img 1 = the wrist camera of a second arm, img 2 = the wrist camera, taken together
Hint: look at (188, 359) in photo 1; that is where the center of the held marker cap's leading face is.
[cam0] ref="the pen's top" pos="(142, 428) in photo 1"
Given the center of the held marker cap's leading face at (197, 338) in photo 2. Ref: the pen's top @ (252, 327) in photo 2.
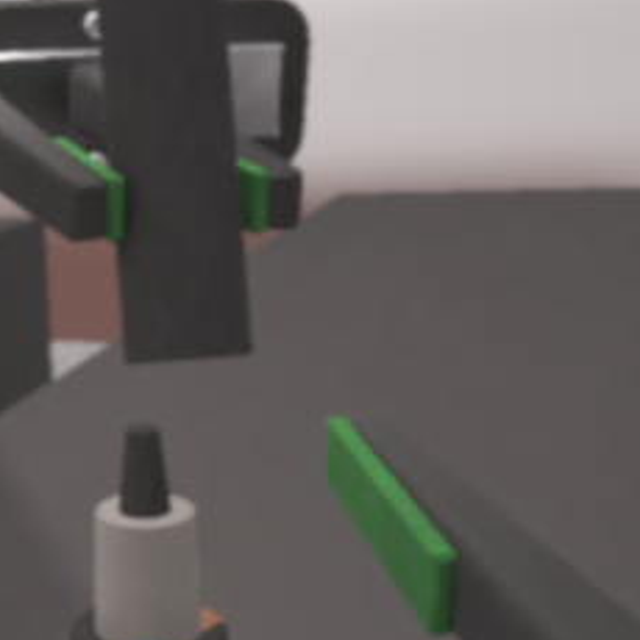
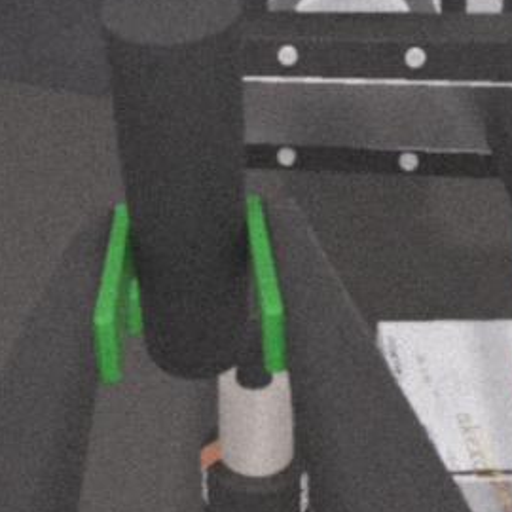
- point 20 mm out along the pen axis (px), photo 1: (137, 255)
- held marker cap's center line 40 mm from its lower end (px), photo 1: (162, 35)
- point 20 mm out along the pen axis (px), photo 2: (249, 216)
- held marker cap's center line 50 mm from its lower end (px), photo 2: (173, 46)
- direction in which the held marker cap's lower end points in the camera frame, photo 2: [0.07, 0.79, 0.61]
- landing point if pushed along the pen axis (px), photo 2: (199, 367)
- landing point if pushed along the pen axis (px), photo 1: (189, 400)

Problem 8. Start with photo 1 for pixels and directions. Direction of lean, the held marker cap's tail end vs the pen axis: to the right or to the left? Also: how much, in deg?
left, 3 degrees

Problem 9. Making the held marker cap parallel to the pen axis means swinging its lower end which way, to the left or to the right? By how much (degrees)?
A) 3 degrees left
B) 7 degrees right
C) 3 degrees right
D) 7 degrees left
A

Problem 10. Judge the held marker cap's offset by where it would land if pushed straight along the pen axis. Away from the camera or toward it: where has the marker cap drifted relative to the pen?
Away from it

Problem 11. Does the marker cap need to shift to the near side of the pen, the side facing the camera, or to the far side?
near

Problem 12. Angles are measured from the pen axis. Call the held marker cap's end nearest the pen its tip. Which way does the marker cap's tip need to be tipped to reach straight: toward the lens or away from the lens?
Away from the lens, by 13°.
